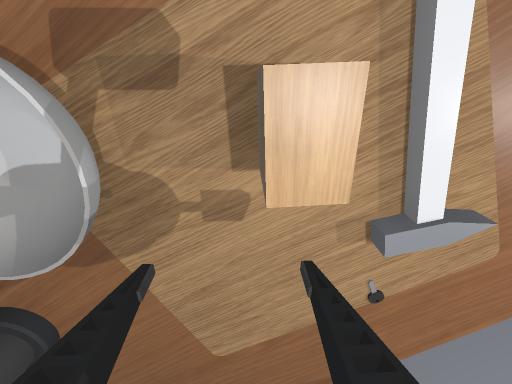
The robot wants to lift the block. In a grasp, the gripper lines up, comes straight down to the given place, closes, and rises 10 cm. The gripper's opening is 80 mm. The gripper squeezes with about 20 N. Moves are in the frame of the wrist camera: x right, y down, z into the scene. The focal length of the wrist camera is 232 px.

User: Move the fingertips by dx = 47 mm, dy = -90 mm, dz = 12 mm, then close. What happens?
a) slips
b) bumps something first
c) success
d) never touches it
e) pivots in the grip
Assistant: c

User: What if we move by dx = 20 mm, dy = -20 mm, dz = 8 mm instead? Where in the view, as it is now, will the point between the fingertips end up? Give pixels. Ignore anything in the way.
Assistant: (264, 228)

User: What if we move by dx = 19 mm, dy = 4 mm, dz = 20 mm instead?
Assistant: (261, 263)

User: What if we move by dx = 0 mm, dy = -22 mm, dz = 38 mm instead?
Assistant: (234, 218)

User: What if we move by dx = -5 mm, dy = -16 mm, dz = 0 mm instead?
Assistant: (219, 237)
